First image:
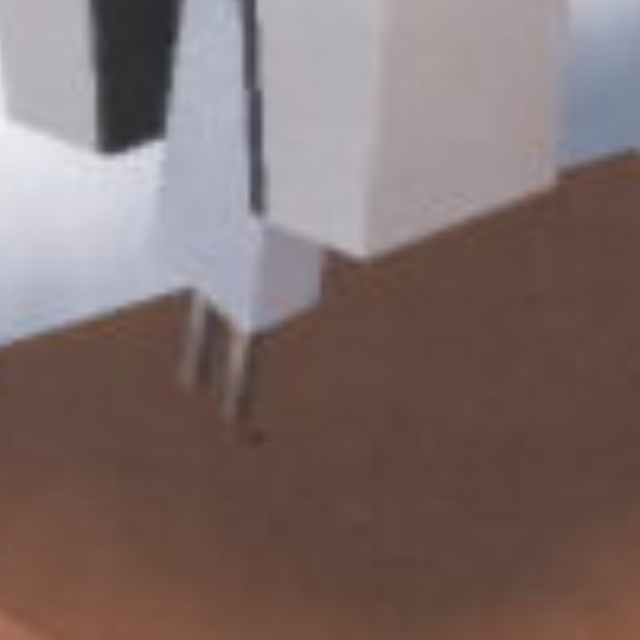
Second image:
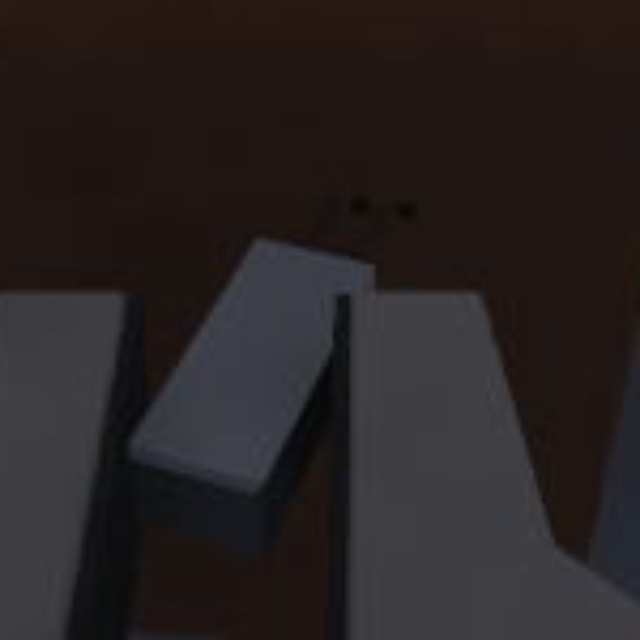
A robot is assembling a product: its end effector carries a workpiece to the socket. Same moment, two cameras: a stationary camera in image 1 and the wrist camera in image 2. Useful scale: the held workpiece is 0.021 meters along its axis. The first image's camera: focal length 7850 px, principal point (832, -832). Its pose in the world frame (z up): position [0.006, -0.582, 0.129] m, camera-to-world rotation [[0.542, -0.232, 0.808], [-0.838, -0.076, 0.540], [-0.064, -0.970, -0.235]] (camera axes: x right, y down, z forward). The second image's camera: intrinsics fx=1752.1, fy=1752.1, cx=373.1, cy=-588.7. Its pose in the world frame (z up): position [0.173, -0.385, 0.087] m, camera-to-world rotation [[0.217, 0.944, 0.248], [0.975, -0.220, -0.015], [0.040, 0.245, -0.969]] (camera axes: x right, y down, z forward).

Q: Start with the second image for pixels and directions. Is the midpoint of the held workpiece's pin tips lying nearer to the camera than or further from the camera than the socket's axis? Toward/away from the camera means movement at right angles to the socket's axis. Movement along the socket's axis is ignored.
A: nearer
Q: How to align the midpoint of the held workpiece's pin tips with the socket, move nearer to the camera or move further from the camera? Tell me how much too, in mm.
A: 2 mm further
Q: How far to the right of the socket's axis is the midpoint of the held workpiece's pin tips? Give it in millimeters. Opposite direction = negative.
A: -1
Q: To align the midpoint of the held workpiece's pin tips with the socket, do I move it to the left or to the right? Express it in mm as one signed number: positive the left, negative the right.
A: -1
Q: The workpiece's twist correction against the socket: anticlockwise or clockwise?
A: The twist correction is clockwise.
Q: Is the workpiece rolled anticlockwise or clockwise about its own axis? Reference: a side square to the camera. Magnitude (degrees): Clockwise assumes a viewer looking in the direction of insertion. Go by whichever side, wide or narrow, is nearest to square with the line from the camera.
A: 25 deg anticlockwise
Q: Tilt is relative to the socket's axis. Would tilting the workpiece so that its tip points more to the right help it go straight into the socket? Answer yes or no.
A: no
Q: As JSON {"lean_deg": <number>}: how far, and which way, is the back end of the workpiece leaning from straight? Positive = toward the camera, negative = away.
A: {"lean_deg": 5}
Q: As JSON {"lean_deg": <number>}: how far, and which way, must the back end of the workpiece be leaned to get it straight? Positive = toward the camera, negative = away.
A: {"lean_deg": -5}
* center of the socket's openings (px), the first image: (237, 427)
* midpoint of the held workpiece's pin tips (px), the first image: (214, 402)
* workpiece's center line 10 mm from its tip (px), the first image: (242, 207)
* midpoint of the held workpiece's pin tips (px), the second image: (359, 205)
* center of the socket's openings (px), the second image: (383, 211)
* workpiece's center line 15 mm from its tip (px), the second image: (246, 408)
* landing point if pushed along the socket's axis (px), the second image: (358, 177)
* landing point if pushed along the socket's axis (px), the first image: (219, 452)
